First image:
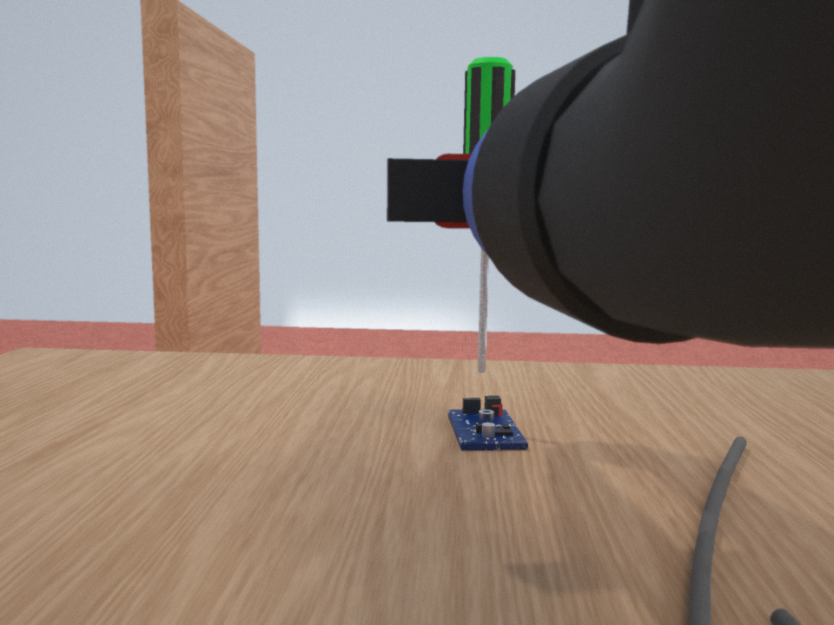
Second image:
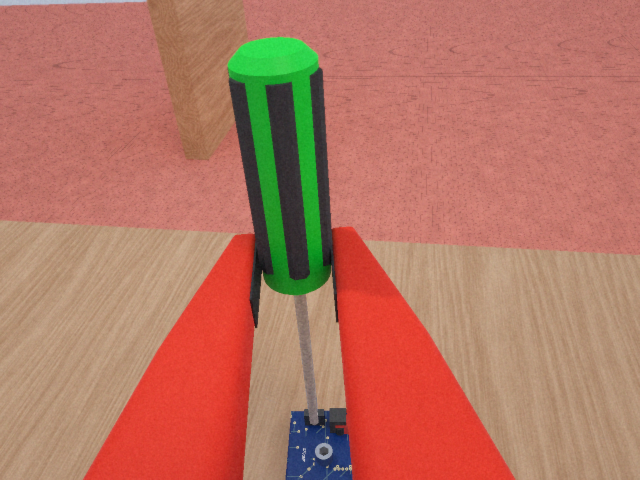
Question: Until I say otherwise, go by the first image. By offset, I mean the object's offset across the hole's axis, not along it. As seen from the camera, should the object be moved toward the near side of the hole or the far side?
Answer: near
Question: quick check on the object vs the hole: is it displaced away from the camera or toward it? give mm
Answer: away from the camera, 1.0 mm
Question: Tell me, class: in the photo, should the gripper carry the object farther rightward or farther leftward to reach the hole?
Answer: It should carry it farther rightward.
